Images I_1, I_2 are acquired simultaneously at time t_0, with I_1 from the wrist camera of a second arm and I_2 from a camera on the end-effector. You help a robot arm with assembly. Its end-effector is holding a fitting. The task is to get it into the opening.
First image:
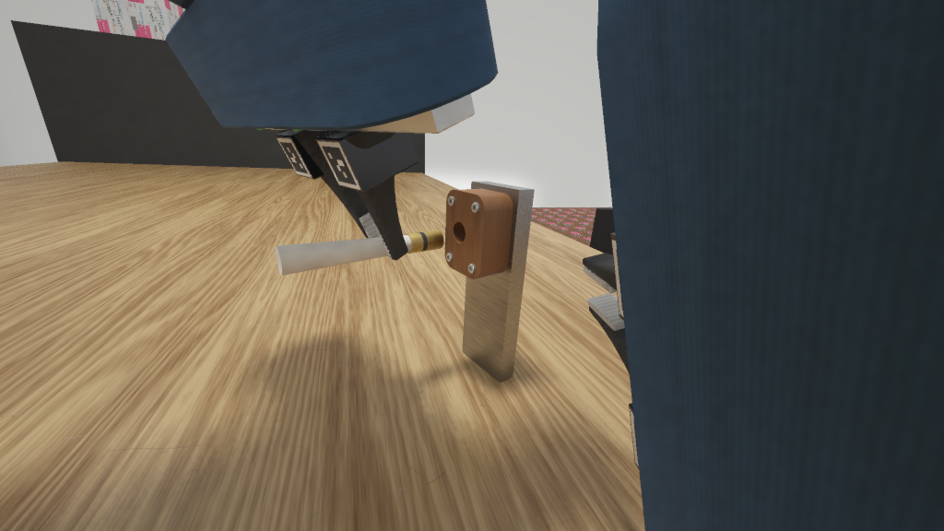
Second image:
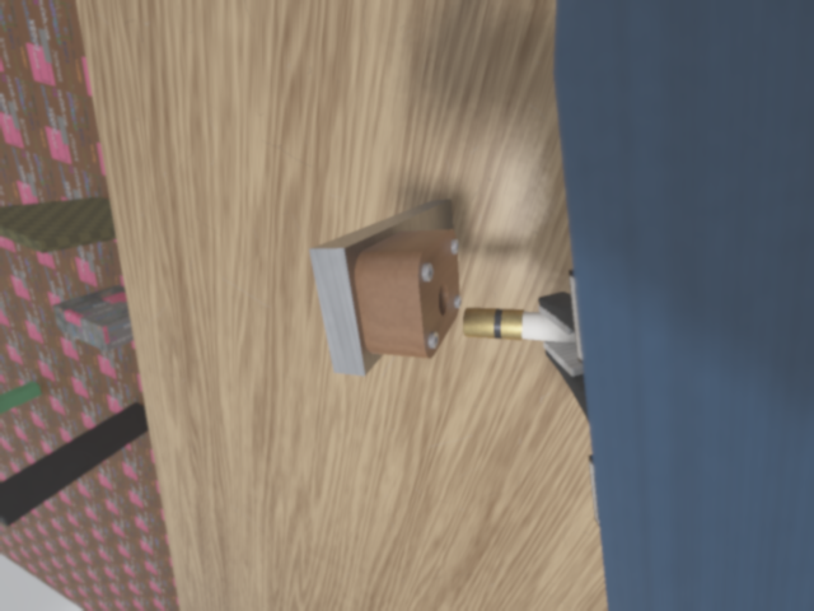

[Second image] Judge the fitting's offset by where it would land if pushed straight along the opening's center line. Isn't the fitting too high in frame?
No

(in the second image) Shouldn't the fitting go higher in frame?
Yes

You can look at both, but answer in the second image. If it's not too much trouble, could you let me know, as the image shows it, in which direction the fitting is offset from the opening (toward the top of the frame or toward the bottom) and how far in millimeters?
Toward the bottom of the frame, 6.7 mm

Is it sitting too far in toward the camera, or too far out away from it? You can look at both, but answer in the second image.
Too far out away from it

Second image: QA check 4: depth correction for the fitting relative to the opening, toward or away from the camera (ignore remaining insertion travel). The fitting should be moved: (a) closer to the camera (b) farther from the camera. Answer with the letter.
a
